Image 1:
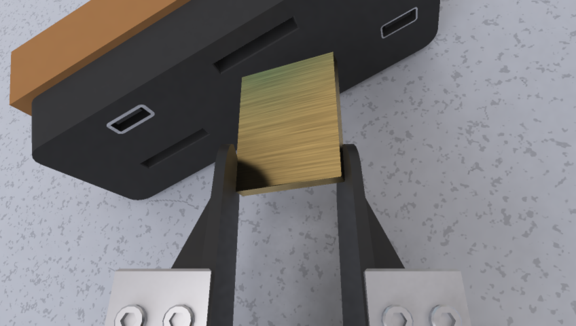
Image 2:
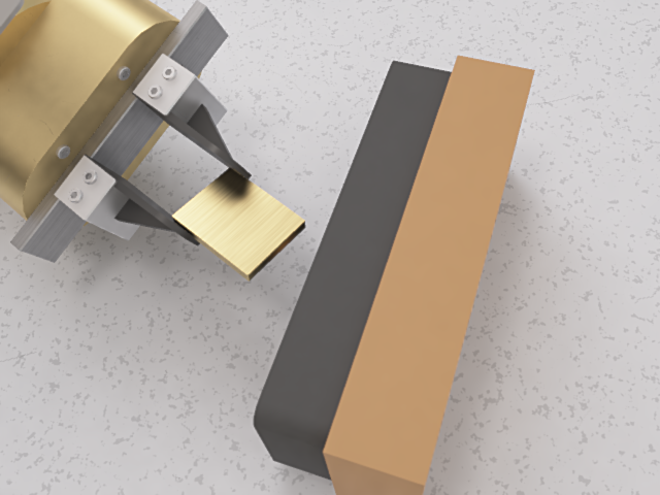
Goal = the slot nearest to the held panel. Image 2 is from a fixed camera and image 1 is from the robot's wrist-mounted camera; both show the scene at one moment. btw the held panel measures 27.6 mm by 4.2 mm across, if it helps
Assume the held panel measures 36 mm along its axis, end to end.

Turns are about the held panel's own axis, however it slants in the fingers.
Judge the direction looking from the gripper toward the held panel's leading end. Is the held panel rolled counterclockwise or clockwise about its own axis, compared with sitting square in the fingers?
counterclockwise
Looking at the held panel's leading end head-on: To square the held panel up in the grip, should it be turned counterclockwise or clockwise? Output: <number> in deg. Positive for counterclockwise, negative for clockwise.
23
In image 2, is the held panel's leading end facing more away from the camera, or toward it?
toward
